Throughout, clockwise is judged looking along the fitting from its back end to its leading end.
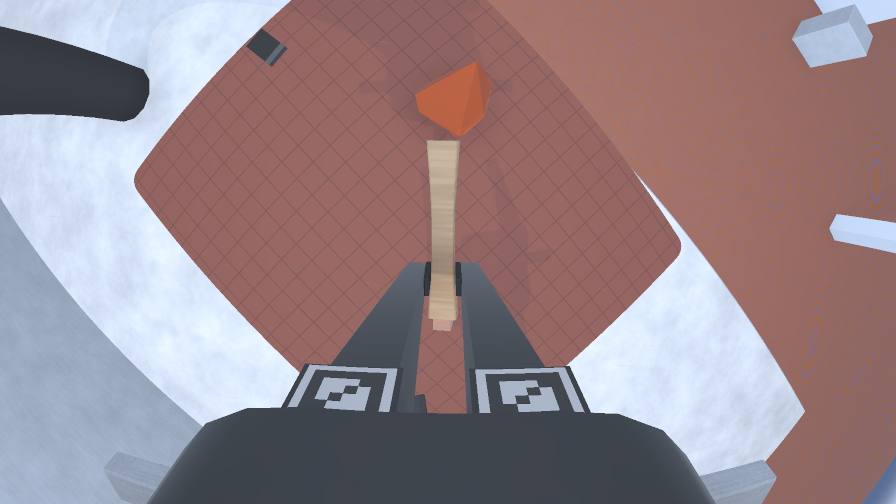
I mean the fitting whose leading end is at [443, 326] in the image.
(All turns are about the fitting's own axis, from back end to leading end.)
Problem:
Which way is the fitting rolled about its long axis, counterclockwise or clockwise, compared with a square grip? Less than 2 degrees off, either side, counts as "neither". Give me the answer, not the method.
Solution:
clockwise

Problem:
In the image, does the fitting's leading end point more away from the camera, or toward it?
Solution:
away
